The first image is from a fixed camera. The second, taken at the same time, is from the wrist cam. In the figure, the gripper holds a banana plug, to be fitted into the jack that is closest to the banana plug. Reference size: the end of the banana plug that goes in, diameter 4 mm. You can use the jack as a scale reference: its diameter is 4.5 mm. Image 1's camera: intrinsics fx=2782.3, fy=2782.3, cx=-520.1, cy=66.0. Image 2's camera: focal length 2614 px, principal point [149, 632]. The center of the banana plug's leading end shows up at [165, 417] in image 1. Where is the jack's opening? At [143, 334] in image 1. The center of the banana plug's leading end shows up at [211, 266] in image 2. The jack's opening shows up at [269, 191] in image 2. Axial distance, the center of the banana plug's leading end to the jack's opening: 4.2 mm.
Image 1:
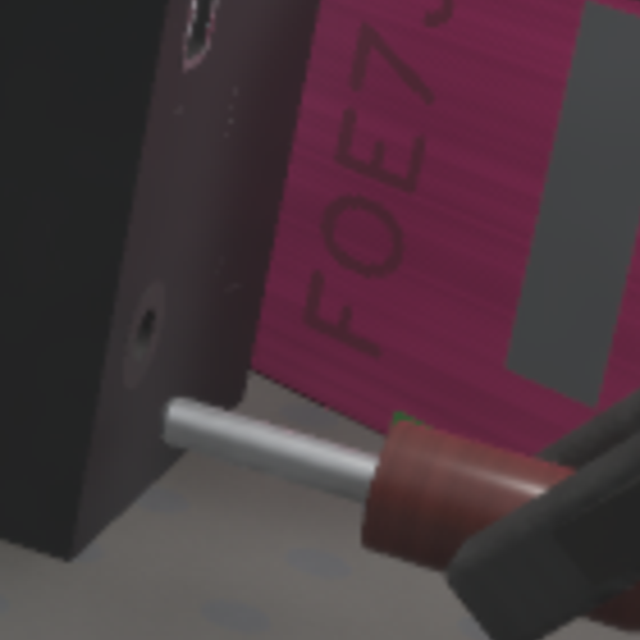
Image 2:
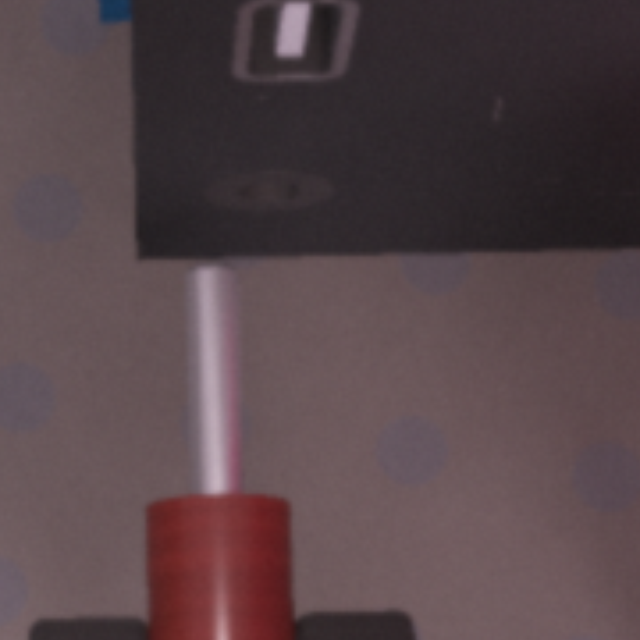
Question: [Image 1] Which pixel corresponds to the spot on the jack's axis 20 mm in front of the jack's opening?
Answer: [381, 403]

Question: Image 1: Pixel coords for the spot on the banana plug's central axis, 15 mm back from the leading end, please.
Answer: [345, 472]

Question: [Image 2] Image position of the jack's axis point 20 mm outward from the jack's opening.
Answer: [277, 462]

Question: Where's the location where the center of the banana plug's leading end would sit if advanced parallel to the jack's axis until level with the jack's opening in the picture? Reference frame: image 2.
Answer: [210, 212]

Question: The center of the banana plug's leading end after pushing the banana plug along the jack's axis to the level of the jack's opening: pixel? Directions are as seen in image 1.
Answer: [117, 403]

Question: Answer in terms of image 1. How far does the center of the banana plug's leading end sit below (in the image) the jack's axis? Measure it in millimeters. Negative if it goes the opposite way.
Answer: 6

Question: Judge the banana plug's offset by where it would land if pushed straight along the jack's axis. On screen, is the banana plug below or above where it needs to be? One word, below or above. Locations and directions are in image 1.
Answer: below

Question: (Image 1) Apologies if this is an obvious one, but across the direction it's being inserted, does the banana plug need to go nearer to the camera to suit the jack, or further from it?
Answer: further

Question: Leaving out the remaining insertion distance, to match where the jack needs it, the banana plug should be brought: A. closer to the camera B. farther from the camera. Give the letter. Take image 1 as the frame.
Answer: B

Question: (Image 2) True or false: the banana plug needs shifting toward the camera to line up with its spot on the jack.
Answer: True
